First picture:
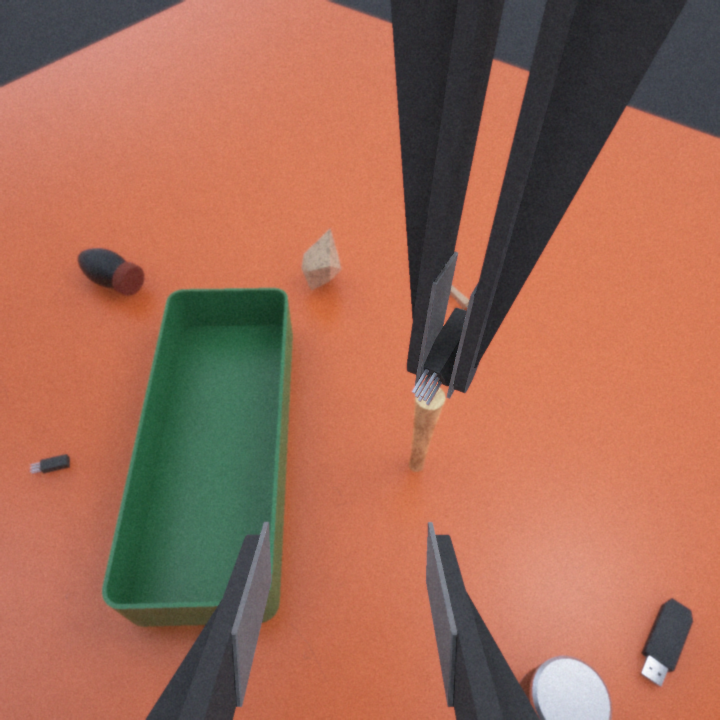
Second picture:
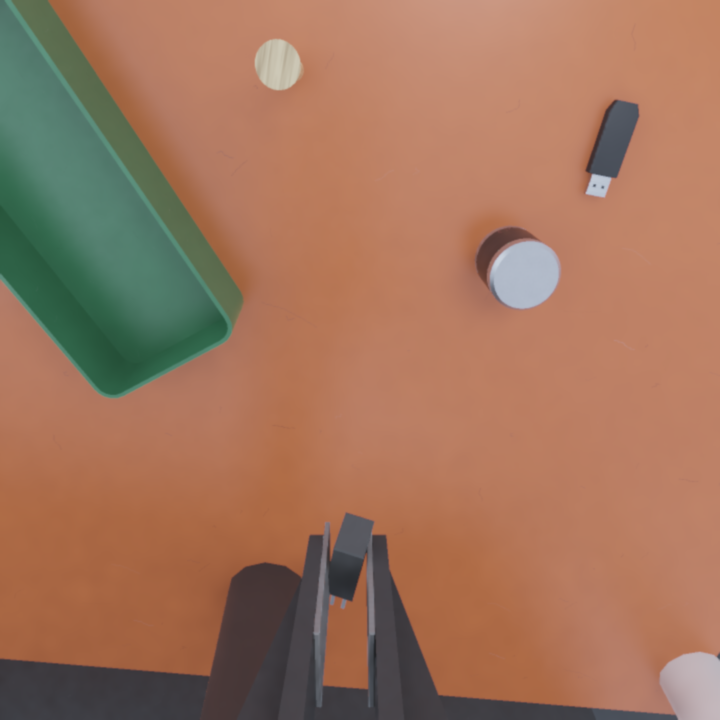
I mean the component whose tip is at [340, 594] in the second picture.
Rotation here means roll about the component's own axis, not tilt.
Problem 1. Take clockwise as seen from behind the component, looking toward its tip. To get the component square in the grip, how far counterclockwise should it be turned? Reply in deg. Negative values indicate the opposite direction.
15
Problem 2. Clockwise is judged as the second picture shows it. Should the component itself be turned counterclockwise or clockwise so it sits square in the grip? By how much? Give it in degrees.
15° counterclockwise
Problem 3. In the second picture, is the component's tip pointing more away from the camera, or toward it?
away
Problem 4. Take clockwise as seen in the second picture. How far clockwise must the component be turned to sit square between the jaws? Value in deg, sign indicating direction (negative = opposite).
-15
